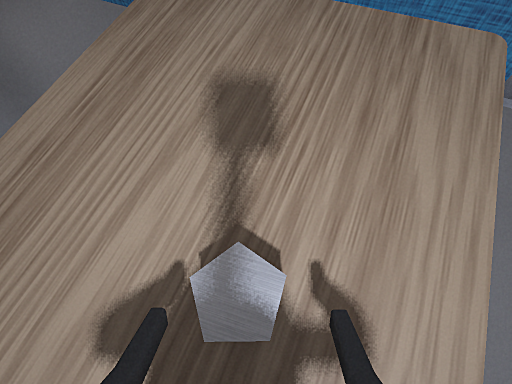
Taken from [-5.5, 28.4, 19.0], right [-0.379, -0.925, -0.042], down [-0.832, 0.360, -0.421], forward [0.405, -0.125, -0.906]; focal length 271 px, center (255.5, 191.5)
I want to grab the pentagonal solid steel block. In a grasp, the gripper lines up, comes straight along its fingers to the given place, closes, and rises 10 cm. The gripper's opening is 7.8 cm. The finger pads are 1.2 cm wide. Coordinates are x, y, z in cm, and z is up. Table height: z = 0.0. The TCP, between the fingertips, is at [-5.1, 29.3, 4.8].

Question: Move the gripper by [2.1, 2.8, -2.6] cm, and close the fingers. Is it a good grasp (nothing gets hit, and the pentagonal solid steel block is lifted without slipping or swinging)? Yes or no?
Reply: No

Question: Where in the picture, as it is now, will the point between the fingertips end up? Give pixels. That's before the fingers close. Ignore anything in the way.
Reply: [191, 302]

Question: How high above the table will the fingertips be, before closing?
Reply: 2.2 cm
